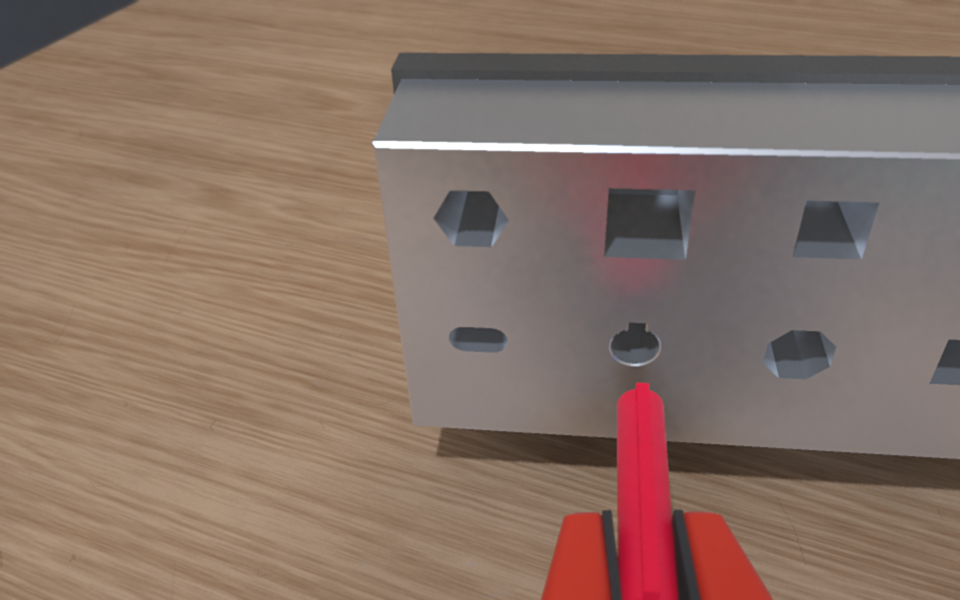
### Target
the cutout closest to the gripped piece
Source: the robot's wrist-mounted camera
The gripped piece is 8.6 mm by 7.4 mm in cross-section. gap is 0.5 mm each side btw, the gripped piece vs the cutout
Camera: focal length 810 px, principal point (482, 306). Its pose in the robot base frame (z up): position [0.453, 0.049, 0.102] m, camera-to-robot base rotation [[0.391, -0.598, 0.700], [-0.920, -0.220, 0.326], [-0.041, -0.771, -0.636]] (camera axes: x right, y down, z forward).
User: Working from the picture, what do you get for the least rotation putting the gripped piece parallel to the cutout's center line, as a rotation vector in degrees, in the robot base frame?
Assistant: [2, -6, 1]
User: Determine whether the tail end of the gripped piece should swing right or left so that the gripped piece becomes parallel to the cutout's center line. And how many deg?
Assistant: 0°
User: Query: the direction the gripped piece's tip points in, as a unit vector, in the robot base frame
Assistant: [0.96, 0.27, -0.10]
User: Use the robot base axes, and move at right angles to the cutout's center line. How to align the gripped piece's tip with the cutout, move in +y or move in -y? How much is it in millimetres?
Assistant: 0.4 mm +y
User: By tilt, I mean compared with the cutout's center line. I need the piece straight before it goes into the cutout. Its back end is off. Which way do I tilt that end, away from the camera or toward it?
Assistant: Away from the camera.
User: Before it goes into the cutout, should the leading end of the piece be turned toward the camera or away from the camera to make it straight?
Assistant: toward
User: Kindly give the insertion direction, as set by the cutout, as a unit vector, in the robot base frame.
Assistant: [0.96, 0.28, 0.00]
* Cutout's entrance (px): (635, 347)
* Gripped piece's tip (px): (640, 406)
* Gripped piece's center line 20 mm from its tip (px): (643, 499)
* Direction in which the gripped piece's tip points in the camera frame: [0.13, -0.55, 0.82]
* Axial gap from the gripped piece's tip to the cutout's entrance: 14.4 mm
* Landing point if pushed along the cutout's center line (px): (637, 346)
